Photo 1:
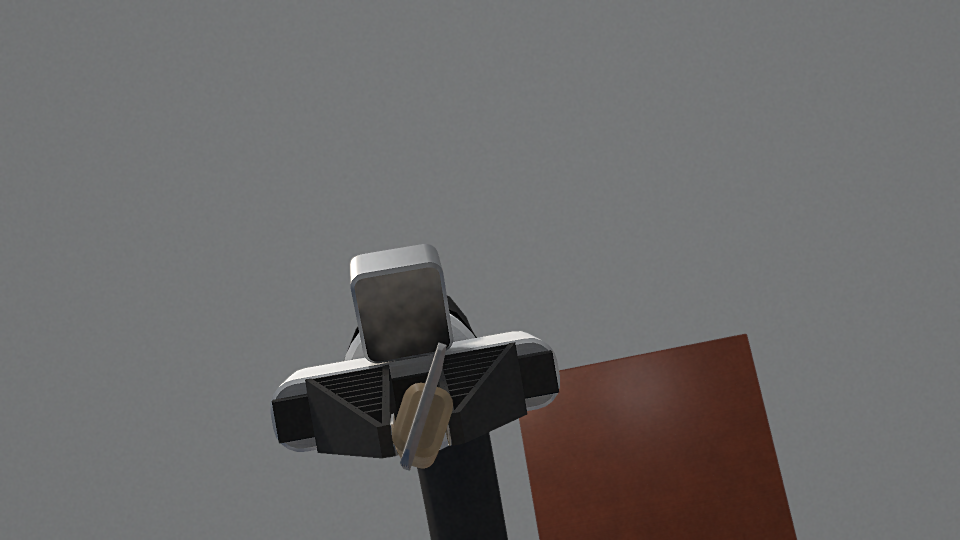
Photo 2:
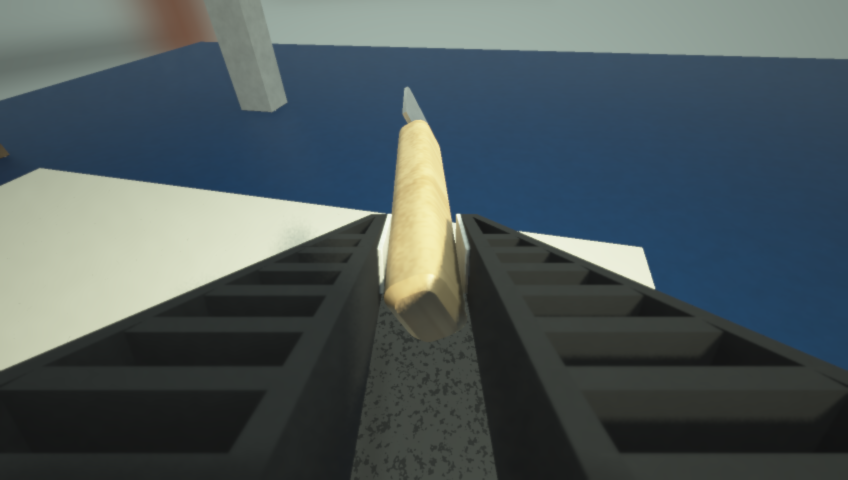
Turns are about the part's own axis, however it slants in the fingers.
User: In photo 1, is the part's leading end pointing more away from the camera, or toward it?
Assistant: toward
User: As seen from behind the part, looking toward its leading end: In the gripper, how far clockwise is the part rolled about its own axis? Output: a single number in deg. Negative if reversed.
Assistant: -28
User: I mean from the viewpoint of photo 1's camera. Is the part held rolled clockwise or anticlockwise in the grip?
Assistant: clockwise
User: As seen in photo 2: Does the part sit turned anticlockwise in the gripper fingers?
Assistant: yes
